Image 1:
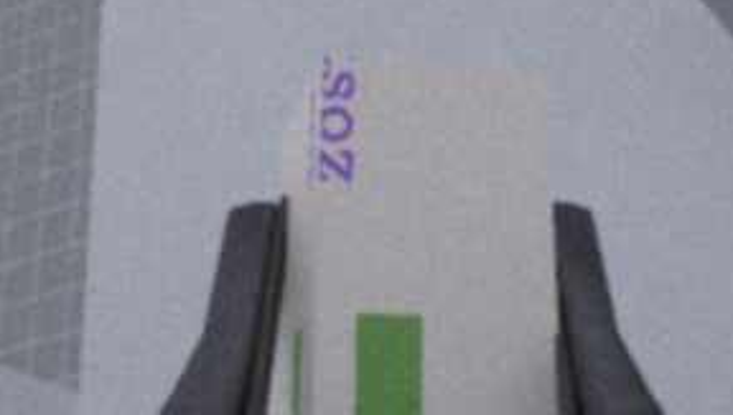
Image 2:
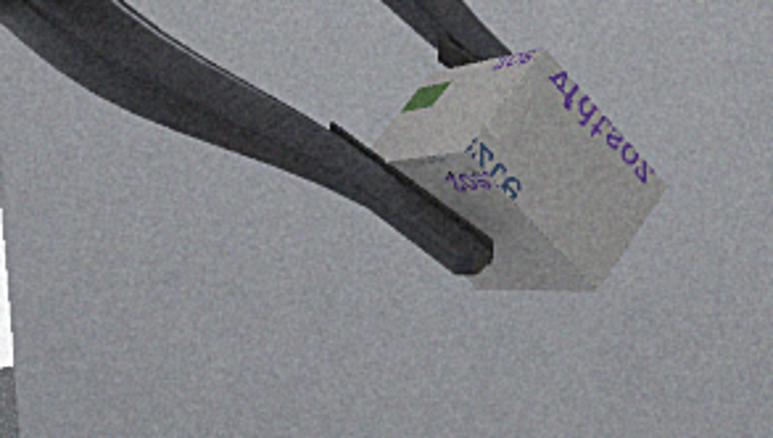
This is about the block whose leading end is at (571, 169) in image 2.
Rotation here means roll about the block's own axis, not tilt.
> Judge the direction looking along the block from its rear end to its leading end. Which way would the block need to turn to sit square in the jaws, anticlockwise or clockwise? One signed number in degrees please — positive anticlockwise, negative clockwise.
11.3
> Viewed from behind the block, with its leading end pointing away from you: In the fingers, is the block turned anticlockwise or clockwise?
Clockwise
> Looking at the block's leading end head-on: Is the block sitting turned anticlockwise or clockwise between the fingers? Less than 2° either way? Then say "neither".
Anticlockwise
